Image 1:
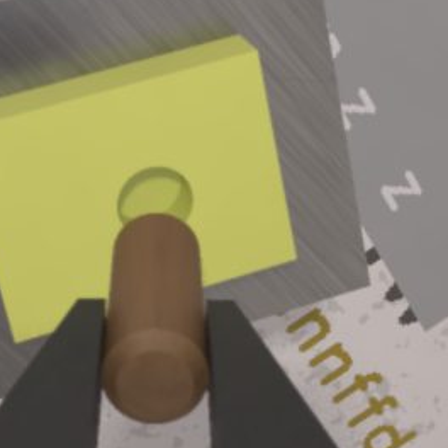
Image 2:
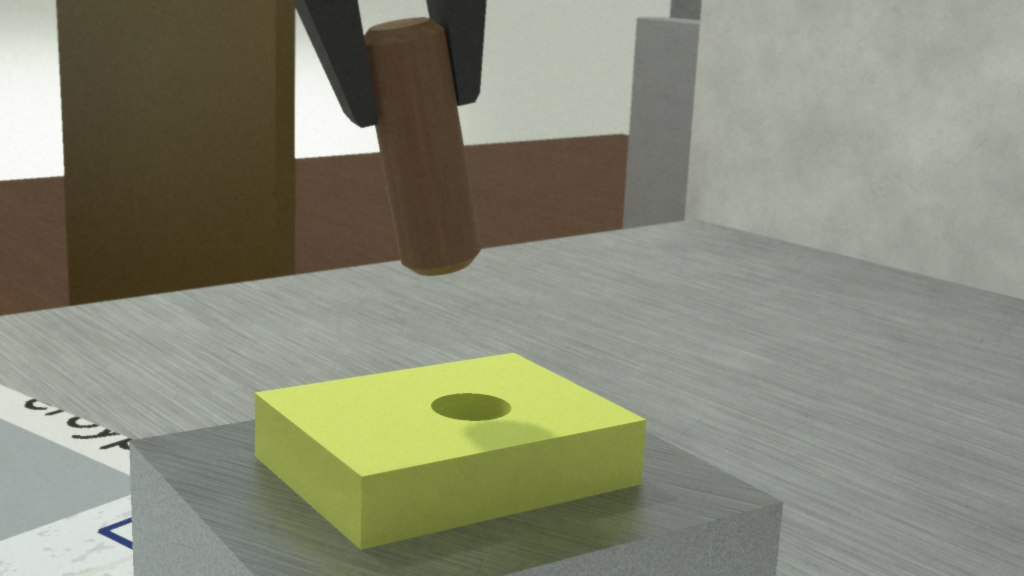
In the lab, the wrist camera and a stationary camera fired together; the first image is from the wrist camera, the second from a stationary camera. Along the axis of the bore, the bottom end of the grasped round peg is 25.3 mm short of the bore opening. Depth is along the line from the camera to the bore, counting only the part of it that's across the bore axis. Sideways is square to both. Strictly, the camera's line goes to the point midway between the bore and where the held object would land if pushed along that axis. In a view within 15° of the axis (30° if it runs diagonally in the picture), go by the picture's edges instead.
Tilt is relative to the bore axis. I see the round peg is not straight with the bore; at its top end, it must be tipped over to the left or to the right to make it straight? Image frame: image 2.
It must be tipped to the right.
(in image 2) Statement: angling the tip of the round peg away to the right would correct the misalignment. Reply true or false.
false
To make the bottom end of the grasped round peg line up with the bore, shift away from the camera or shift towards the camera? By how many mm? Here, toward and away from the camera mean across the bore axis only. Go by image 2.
0.7 mm towards
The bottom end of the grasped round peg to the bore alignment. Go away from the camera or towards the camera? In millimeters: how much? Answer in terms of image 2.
0.7 mm towards
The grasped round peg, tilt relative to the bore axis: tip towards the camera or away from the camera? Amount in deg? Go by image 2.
5° away
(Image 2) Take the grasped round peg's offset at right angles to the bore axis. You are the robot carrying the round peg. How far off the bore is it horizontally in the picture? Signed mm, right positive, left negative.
-5.8 mm
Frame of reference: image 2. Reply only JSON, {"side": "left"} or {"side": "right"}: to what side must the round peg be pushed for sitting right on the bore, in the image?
{"side": "right"}
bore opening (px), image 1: (155, 203)
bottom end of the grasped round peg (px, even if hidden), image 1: (156, 247)
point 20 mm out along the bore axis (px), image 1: (180, 246)
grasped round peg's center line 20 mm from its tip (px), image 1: (155, 306)
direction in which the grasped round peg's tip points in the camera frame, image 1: [-0.01, -0.30, 0.95]
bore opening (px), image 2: (471, 406)
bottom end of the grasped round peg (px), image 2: (443, 265)
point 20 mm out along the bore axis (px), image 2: (475, 297)
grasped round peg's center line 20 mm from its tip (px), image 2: (422, 153)
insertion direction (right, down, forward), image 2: [-0.04, 0.97, 0.25]
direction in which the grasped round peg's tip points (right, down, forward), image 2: [0.15, 0.93, 0.34]
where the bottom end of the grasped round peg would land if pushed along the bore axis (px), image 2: (438, 404)
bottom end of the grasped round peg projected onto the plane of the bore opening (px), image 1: (127, 192)
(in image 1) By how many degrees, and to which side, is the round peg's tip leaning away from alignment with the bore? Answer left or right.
11 degrees, right
